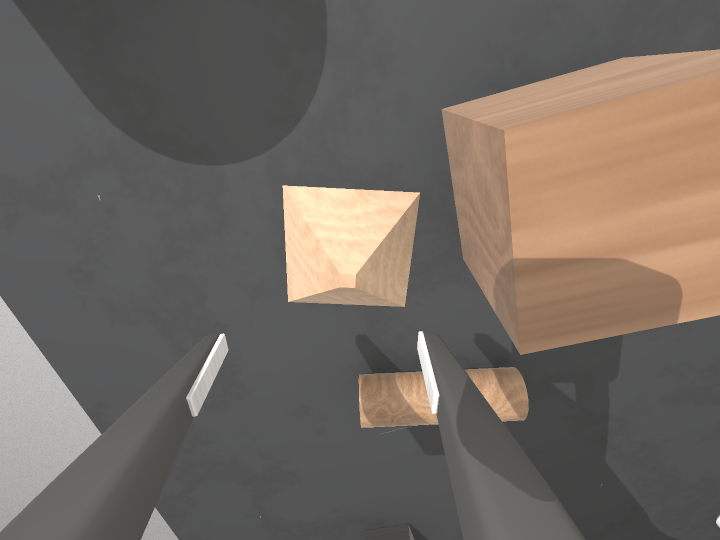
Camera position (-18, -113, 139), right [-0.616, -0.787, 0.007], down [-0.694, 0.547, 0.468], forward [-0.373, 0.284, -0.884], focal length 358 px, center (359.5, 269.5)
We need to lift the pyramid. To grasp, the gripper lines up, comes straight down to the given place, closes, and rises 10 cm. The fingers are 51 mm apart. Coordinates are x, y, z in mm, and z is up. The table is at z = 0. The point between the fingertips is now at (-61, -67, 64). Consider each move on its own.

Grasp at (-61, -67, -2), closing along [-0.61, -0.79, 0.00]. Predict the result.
A finger hits the pyramid on the way in.

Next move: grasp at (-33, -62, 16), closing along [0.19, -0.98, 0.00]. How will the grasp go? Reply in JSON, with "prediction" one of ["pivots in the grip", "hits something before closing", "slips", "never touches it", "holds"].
{"prediction": "never touches it"}
